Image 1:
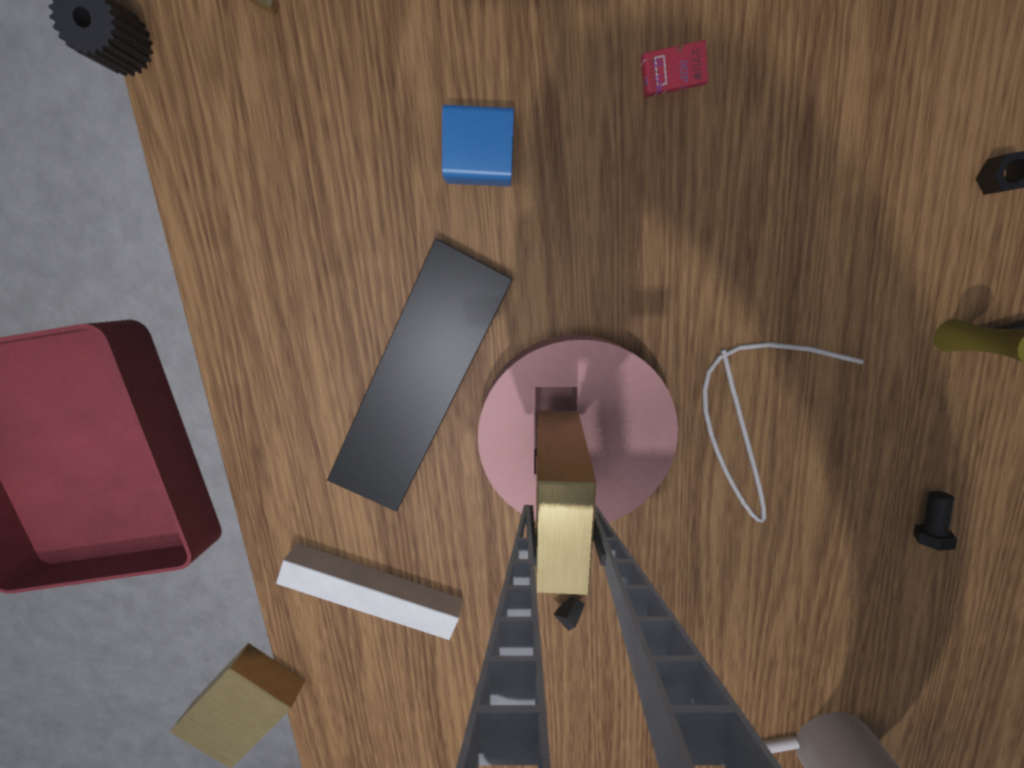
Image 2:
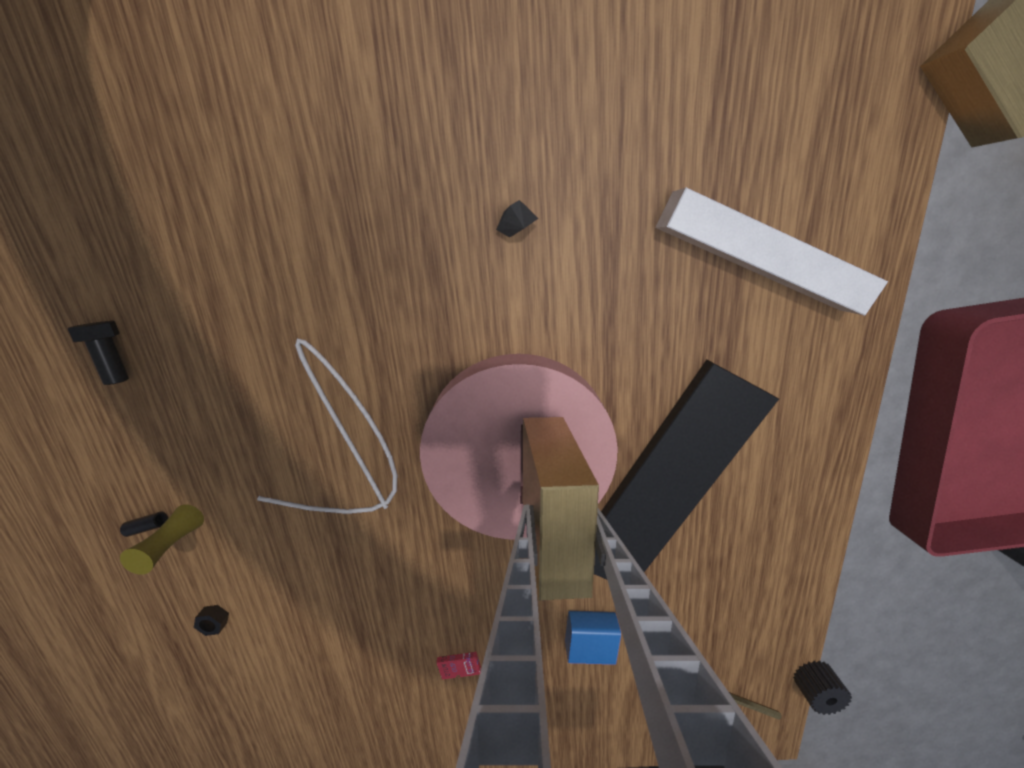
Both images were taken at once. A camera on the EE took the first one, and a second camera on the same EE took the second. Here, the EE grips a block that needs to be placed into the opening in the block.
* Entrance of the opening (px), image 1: (555,431)
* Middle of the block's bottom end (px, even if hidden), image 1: (556,452)
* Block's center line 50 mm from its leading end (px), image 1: (560,501)
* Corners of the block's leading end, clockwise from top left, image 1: (539,411), (576,411), (572,492), (537,491)
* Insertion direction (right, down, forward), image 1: [0.00, -0.24, 0.97]
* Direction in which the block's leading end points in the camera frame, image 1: [0.06, -0.29, 0.95]
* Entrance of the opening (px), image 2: (540,465)
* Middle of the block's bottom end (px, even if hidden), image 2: (542,459)
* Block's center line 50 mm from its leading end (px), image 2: (556,506)
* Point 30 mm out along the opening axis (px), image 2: (544,493)
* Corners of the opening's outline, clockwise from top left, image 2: (520,424), (562,424), (559,504), (520,504)
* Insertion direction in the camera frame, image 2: [0.00, -0.33, 0.95]
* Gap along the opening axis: 9 mm
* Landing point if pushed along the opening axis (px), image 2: (541,451)
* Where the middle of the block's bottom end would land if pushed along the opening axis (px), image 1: (554,446)

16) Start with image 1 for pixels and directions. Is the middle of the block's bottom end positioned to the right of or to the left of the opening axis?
Left

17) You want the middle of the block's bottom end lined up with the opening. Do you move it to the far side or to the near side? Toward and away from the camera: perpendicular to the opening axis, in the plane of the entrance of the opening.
Near side

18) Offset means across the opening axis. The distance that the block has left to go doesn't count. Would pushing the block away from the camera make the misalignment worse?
Yes

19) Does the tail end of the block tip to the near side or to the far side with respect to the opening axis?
Far side

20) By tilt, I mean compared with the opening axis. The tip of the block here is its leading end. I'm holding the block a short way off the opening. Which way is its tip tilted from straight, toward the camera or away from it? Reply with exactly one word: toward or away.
toward

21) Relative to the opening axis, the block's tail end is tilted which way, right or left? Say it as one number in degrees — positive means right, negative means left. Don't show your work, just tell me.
-4

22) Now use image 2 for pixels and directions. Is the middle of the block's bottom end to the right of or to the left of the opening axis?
Right

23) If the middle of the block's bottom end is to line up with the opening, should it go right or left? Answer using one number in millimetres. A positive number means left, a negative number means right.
+1
